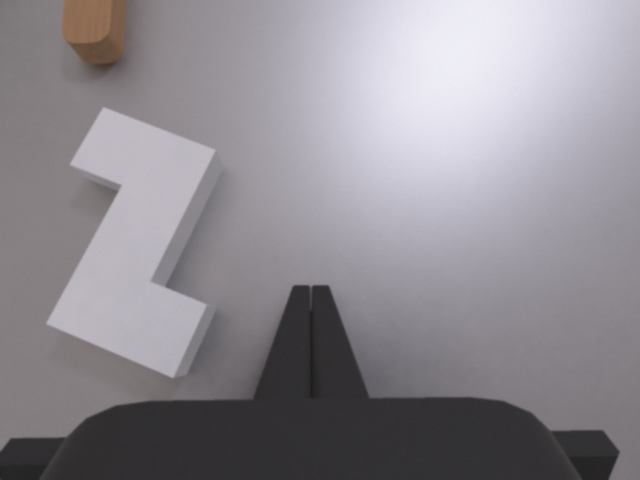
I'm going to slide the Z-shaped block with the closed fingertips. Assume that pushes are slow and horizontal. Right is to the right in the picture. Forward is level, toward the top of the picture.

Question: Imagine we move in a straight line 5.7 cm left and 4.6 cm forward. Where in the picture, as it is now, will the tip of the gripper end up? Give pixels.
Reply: (155, 177)

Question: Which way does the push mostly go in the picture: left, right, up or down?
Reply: left

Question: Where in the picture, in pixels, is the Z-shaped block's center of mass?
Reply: (143, 237)

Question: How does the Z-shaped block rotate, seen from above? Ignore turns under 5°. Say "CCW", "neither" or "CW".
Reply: CCW
